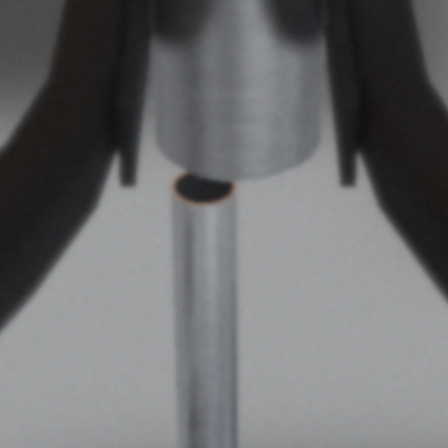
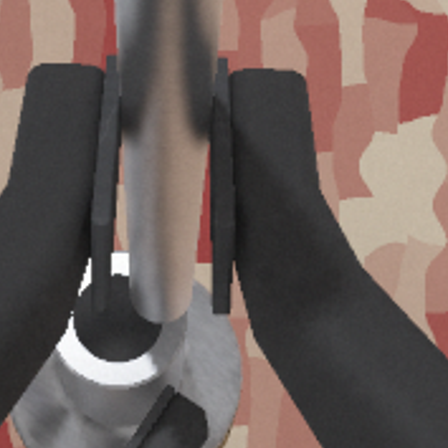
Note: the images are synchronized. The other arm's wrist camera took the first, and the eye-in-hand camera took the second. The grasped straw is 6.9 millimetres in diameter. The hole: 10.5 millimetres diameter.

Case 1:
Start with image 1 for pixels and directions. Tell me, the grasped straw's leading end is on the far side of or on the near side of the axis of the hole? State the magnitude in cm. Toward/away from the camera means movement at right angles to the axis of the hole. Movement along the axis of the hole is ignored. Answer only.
0.4 cm to the far side
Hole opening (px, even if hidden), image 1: (238, 135)
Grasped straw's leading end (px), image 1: (204, 186)
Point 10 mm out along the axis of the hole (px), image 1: (238, 219)
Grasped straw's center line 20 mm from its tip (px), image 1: (206, 337)
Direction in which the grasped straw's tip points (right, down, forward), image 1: [0.00, -0.87, -0.49]
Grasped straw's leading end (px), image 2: (161, 292)
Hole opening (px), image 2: (117, 318)
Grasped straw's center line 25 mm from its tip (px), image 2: (162, 237)
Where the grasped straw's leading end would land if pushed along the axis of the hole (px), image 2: (160, 308)
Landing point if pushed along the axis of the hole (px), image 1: (203, 115)
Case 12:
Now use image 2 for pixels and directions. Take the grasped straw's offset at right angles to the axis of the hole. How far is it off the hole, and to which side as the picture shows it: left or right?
5 mm to the right
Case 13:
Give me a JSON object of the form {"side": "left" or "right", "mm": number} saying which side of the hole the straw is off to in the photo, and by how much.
{"side": "right", "mm": 5}
